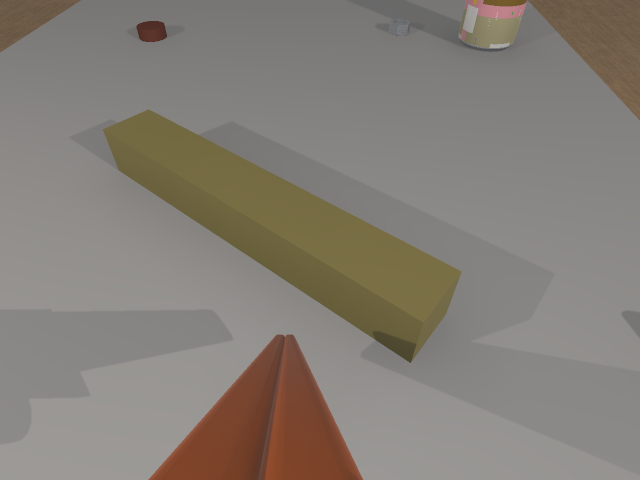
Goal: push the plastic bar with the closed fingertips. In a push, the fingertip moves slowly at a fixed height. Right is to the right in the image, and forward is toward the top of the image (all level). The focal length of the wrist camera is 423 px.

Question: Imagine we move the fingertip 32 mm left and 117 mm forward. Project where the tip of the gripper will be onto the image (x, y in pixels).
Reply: (240, 159)

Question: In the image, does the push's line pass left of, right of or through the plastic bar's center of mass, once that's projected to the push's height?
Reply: Through it

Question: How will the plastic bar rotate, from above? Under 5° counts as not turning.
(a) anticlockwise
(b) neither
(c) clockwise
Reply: b

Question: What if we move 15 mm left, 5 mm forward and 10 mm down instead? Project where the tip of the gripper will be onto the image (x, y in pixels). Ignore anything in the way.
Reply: (248, 348)

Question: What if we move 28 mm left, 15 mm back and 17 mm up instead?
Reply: (187, 359)

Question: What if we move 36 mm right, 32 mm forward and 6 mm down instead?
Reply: (375, 286)
